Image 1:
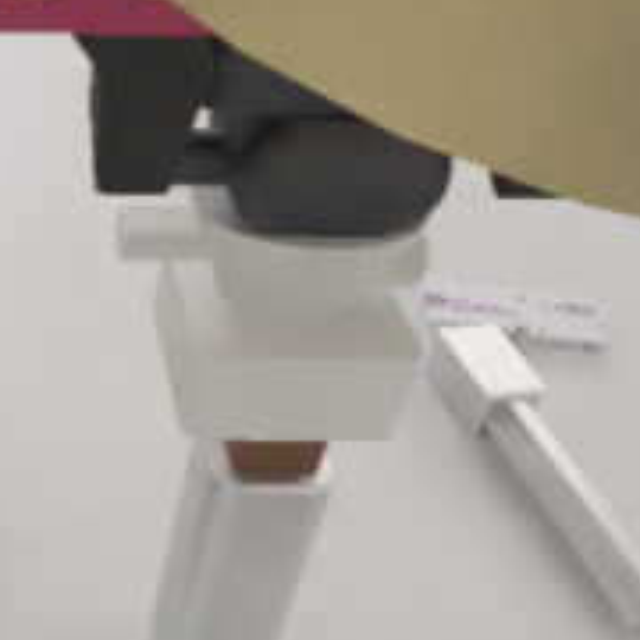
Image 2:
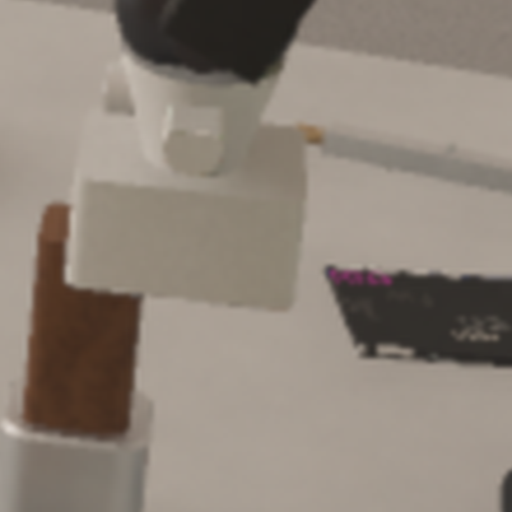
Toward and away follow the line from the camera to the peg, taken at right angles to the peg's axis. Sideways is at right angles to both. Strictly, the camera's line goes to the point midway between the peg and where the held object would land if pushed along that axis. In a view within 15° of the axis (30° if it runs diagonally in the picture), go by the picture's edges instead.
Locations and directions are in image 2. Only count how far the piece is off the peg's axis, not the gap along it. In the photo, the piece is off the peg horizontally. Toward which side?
The right side
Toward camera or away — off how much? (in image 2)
6.7 mm toward the camera.
